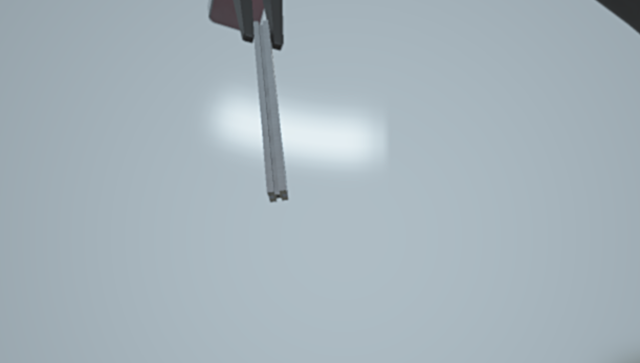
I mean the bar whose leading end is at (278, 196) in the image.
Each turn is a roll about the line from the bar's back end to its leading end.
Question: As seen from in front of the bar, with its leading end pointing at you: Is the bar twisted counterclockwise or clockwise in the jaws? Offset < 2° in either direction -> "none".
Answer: Counterclockwise

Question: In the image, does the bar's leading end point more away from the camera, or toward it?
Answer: Toward
